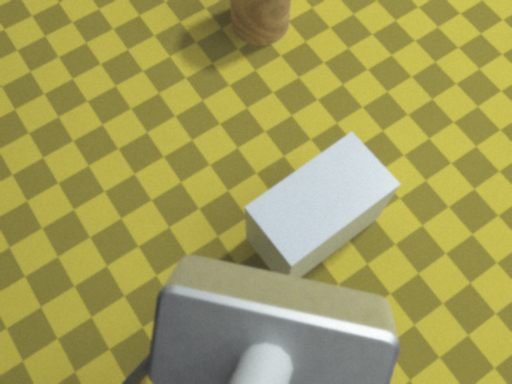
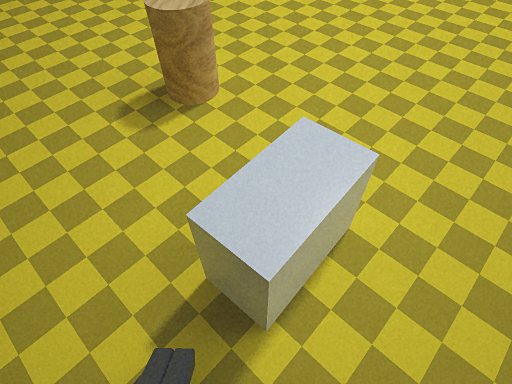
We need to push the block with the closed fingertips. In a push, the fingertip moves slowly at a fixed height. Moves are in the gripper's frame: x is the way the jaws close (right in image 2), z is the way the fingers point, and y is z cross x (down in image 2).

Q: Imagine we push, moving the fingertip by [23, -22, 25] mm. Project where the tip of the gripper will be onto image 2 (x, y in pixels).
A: [236, 276]

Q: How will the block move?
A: It slides along with almost no turn.

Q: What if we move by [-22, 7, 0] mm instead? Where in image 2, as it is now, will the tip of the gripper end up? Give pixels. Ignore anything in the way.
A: [121, 371]

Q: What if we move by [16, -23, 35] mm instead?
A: [223, 266]
